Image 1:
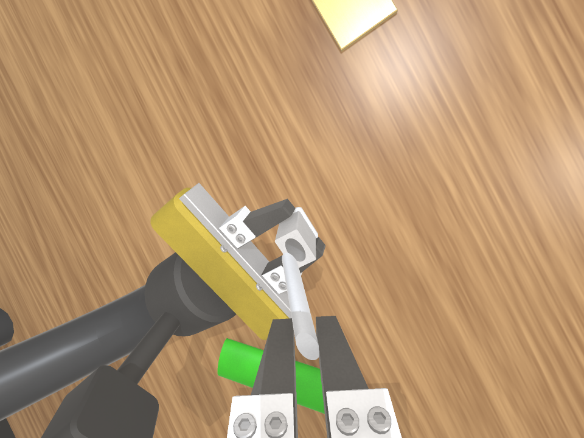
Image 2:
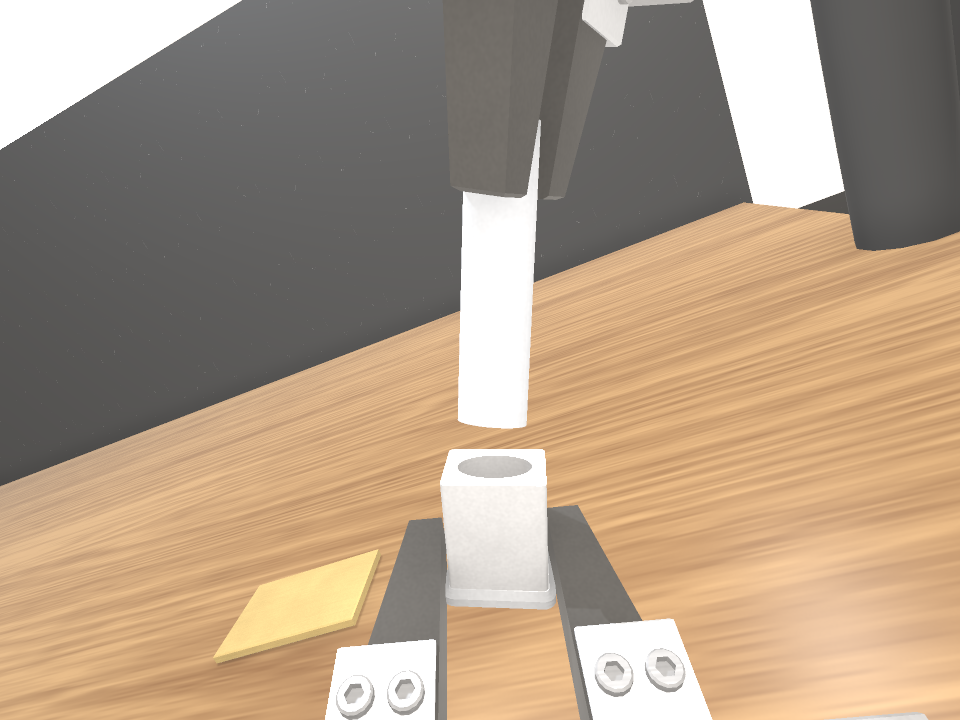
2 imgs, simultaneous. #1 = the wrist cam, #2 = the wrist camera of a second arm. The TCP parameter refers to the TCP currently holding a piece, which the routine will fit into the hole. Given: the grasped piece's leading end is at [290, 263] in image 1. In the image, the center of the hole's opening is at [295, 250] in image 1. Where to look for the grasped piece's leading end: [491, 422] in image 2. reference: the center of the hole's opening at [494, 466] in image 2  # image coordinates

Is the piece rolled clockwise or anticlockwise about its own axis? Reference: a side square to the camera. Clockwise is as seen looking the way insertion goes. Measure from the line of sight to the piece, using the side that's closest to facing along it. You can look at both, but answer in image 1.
anticlockwise
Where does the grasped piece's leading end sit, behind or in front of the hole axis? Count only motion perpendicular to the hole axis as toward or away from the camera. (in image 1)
behind
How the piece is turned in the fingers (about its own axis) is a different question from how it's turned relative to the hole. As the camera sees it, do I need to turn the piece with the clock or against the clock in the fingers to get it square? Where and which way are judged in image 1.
with
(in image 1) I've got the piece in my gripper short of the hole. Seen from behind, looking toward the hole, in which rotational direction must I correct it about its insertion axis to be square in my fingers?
Clockwise
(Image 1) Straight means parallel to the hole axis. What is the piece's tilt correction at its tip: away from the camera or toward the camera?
The tip needs 2.5° toward the camera.
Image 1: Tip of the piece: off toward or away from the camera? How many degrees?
Away, 2.5°
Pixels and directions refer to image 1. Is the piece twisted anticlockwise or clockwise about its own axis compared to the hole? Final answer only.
clockwise
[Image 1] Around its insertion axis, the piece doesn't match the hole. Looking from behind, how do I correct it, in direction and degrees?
Counter-clockwise by 5.9°
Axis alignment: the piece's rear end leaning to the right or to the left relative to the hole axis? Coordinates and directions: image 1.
right
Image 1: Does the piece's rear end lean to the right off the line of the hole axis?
yes
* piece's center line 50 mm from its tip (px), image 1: [306, 339]
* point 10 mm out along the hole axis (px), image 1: [294, 260]
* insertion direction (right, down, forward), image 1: [0.08, -0.40, 0.92]
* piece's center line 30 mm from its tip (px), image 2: [497, 260]
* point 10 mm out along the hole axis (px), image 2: [492, 421]
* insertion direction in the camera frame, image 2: [0.06, 0.94, 0.32]
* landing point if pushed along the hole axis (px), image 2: [494, 472]
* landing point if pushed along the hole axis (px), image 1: [291, 252]
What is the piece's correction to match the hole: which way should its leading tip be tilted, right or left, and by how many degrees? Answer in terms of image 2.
Right, 5.0 degrees
